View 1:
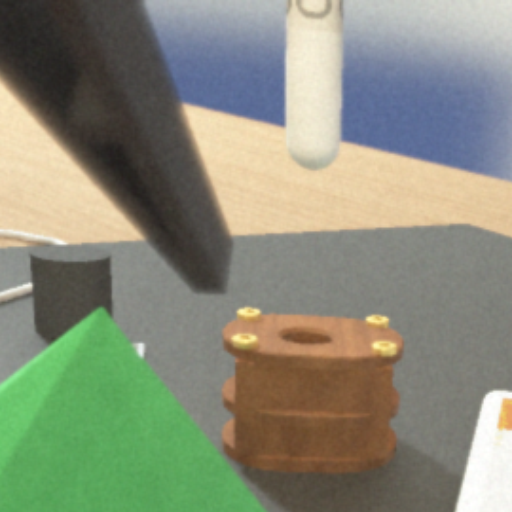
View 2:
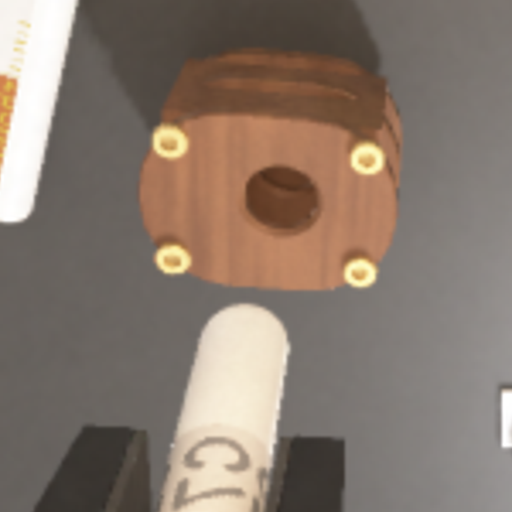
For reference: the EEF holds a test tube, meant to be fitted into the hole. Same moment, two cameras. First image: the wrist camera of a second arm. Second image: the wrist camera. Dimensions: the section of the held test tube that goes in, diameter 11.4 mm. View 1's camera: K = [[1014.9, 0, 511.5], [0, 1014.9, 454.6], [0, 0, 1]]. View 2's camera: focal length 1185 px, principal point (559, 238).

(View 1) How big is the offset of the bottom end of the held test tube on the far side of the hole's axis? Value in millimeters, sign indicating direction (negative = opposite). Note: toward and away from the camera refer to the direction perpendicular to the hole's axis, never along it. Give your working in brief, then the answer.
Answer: View 1: tip at (312, 169), hole at (307, 335)
View 2: tip at (249, 322), hole at (280, 200)
Let g be the gap along the axis, d the offset away from view 1's camera, and s the offset to the right in view 1
s ≈ -0.2 mm
In view 1 it looks 36.1 mm out along the axis: 0.96 g + 0.29 d = 36.1
In view 2 it looks 17.2 mm out along the axis: 0.49 g + 0.86 d + 0.15 s = 17.2
Solving: g = 38.1 mm, d = -1.7 mm
Answer: -1.7
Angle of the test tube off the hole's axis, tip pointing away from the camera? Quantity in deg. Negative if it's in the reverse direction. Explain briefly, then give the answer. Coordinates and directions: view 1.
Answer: If it were straight, the test tube would be seen about 82° from end-on
It's seen about 83° from end-on
Its tail end leans 83 - 82 = 1° further from the camera, so its tip points nearer to the camera
Answer: -1
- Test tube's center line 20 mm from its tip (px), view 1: (314, 72)
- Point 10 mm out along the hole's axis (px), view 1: (309, 293)
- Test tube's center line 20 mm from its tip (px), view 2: (229, 416)
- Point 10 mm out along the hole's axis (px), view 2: (272, 230)
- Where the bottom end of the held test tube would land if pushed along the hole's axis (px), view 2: (281, 192)
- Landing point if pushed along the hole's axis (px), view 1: (306, 337)
